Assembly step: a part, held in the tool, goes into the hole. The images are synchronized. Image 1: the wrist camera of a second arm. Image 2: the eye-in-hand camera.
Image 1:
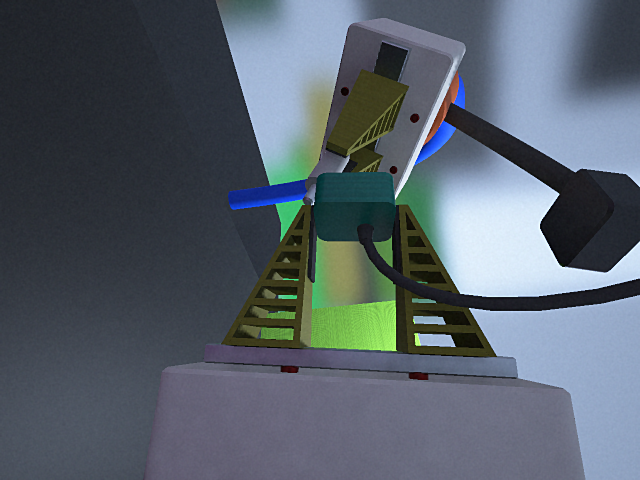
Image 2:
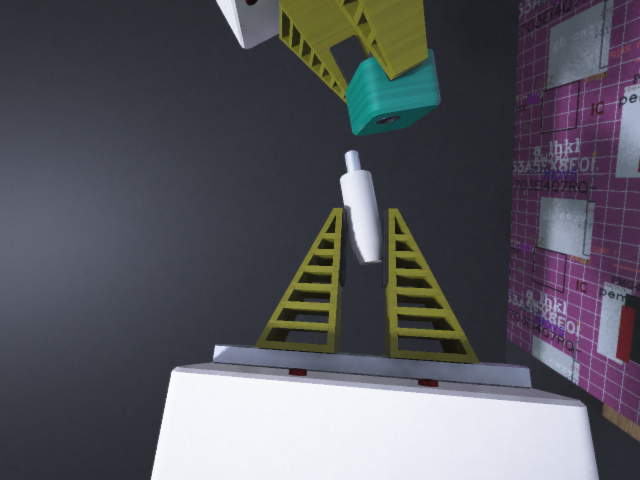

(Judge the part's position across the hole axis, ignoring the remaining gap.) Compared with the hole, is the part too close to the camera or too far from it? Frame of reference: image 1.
Too far
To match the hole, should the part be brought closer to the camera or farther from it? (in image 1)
Closer
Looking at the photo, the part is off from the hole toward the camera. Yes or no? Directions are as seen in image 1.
No
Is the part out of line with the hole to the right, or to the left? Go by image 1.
left
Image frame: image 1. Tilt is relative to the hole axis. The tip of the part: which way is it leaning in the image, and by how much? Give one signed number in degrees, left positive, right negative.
19°
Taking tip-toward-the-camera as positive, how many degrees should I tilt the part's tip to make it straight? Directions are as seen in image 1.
-4 degrees
